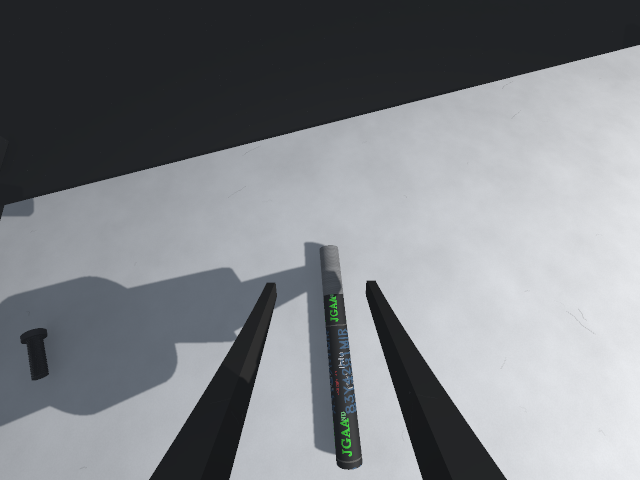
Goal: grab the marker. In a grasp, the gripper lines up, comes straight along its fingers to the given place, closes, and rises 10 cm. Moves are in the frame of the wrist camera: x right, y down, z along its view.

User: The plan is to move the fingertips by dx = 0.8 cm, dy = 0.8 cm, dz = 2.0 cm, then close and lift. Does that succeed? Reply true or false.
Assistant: true

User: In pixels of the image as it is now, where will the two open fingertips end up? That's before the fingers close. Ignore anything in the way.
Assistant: [291, 293] and [370, 292]

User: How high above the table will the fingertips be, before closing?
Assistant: 1.1 cm
